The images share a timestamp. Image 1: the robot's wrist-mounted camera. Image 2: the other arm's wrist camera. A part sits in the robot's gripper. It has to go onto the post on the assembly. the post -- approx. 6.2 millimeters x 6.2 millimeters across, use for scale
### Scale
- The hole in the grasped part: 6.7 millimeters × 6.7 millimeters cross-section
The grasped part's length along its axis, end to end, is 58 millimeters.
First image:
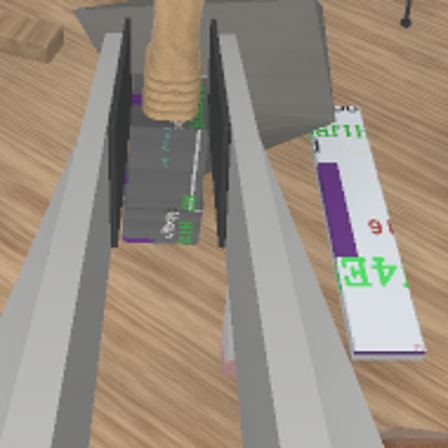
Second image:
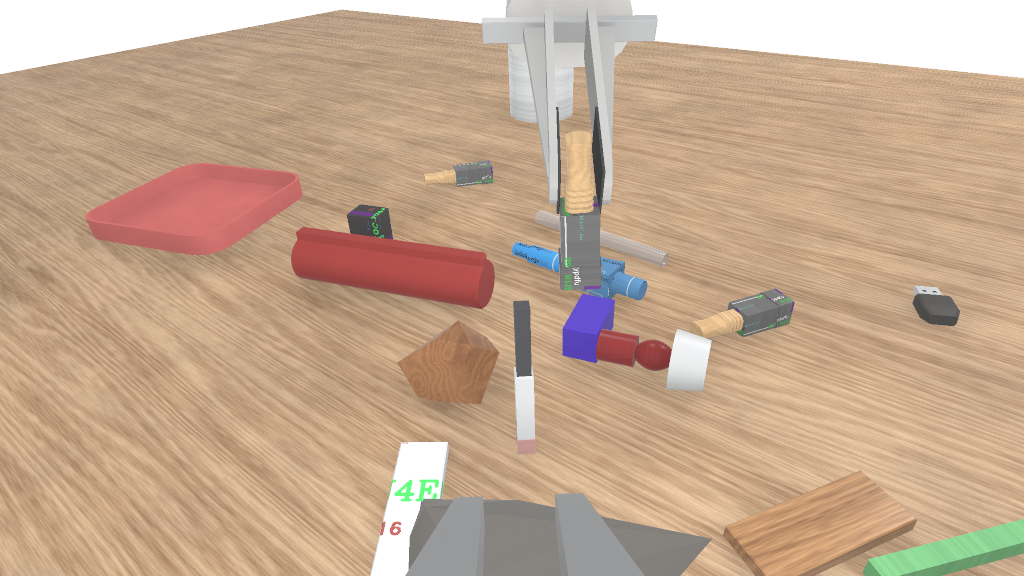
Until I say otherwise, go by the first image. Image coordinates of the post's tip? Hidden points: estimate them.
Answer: (261, 185)
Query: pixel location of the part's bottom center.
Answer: (161, 215)
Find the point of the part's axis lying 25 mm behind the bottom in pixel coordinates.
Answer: (168, 128)
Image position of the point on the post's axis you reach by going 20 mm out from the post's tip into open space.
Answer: (271, 122)
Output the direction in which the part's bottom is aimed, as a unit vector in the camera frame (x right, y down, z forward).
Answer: [-0.08, 0.78, 0.63]
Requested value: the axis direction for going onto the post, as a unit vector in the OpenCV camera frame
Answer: [-0.04, 0.76, 0.65]
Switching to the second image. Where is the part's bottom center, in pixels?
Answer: (579, 278)
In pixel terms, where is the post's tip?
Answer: (521, 305)
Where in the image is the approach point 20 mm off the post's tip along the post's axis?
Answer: (520, 260)
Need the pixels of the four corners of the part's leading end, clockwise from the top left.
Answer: (558, 268), (598, 267), (601, 289), (560, 291)
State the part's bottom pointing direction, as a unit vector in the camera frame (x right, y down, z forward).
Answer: [0.08, 0.82, 0.56]
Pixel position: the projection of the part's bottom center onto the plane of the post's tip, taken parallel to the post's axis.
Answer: (579, 287)
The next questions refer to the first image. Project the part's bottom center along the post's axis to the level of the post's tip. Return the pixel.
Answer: (160, 226)
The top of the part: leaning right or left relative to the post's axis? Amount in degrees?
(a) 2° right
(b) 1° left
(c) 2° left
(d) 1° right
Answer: a
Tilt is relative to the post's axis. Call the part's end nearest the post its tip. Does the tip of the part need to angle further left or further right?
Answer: Further right
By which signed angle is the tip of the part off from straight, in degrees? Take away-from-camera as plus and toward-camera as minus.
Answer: -2°
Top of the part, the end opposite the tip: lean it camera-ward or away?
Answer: Camera-ward
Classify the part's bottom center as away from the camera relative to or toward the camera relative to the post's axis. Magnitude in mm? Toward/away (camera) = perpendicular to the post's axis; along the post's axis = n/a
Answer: 14.7 mm toward
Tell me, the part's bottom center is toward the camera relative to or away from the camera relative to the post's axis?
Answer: toward
